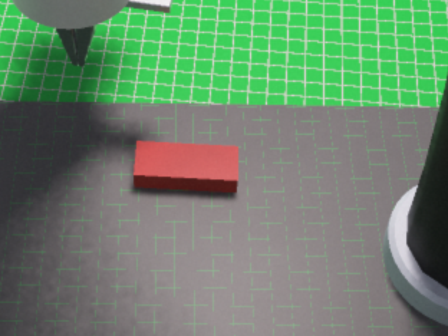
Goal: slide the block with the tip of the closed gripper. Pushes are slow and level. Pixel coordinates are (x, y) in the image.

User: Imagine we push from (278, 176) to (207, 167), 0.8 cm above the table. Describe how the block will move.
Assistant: It slides along with almost no turn.

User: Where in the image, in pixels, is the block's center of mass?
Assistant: (186, 166)

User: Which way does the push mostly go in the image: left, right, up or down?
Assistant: left
